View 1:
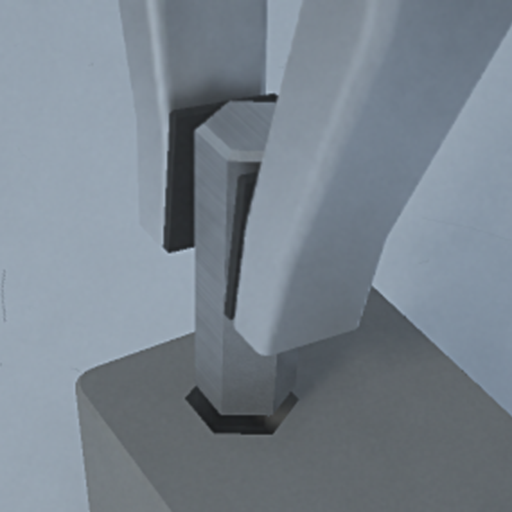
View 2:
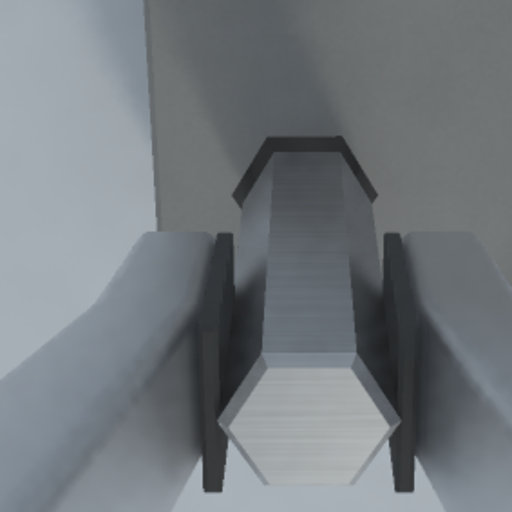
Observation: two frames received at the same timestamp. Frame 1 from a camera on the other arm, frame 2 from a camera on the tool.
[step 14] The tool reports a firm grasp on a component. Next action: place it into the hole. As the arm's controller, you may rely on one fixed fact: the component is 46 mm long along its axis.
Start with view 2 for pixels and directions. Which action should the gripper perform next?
It's lined up and straight, so push it straight in.
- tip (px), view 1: [245, 389]
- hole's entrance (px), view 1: [242, 399]
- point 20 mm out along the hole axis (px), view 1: [246, 302]
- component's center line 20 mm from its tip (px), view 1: [250, 290]
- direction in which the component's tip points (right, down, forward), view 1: [-0.07, 0.65, 0.76]
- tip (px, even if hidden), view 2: [307, 200]
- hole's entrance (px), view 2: [304, 195]
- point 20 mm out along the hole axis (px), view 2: [305, 270]
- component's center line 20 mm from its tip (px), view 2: [307, 278]
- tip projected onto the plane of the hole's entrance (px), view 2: [307, 192]
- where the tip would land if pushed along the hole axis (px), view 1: [244, 399]

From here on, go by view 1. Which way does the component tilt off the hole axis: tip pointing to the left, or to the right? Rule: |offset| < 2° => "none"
none

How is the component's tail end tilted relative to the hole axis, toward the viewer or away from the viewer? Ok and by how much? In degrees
0.0°
